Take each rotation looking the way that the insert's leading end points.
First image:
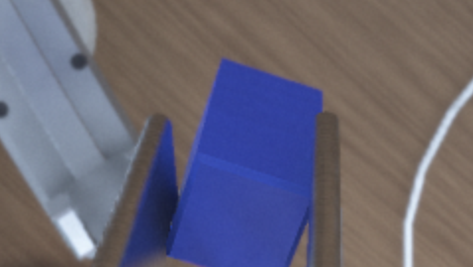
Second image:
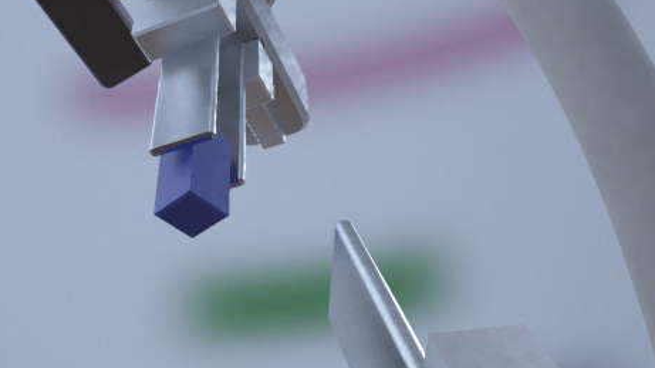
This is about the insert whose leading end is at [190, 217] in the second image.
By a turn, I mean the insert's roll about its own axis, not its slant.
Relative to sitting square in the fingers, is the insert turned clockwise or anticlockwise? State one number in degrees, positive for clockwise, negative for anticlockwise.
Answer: +21
